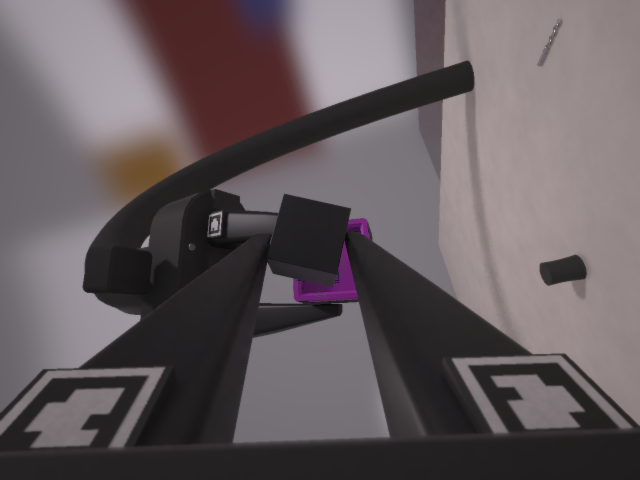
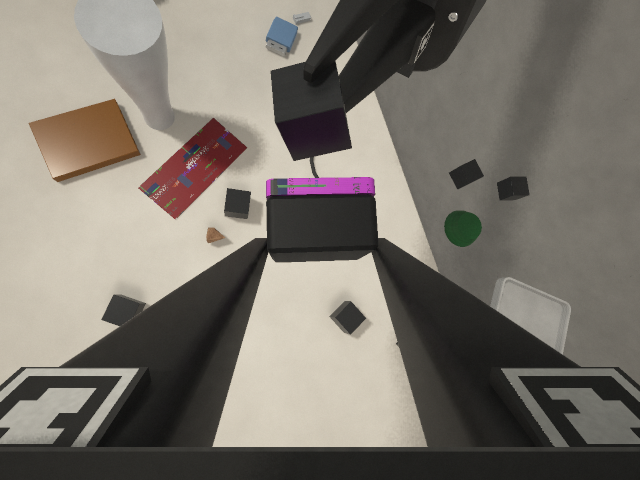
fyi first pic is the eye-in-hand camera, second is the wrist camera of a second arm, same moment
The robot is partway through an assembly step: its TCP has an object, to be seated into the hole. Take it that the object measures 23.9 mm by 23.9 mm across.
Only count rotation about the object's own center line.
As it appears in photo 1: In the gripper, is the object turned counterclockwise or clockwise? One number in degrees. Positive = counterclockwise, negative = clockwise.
-14
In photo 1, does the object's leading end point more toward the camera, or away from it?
away
